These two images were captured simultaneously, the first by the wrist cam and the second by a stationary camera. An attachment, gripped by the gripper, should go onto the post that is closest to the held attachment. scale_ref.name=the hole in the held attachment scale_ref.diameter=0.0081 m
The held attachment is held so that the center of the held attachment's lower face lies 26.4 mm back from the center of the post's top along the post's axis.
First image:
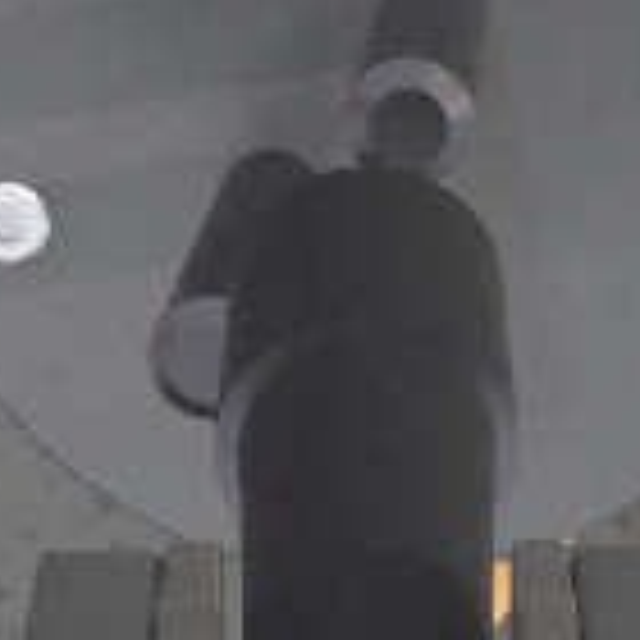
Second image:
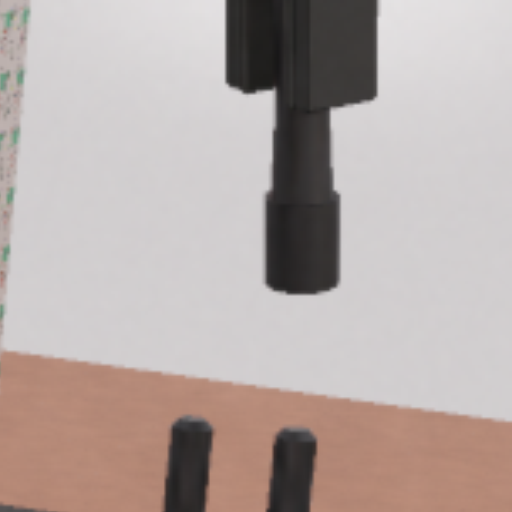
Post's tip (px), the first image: (407, 128)
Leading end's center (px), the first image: (367, 288)
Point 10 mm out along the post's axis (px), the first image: (399, 170)
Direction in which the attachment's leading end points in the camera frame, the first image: [-0.04, -0.40, 0.92]
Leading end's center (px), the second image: (301, 283)
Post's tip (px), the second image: (296, 429)
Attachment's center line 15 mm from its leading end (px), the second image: (302, 201)
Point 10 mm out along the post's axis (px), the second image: (302, 374)
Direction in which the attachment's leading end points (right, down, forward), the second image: [0.02, 0.93, 0.36]
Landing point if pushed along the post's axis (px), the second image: (286, 428)
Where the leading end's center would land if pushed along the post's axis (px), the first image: (395, 159)

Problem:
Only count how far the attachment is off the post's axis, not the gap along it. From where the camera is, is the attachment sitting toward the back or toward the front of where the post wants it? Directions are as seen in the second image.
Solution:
front

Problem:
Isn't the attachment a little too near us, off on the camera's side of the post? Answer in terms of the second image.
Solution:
Yes

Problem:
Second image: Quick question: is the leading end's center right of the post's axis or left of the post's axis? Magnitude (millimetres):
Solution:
1.9 mm left

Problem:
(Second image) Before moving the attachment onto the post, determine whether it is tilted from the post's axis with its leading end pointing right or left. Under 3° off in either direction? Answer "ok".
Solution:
Right

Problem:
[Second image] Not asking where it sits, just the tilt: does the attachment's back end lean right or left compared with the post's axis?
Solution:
Left

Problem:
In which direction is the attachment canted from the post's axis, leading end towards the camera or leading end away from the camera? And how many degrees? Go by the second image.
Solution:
9.2° away

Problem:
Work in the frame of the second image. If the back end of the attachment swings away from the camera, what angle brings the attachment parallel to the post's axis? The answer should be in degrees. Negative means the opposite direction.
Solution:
9.2
